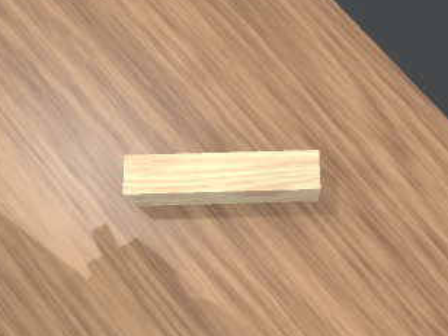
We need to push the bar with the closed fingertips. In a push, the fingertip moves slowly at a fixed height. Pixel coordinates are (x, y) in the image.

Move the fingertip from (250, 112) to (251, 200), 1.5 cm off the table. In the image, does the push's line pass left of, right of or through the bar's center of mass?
Right of it

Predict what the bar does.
It slides, and turns clockwise by about 40° (seen from above).
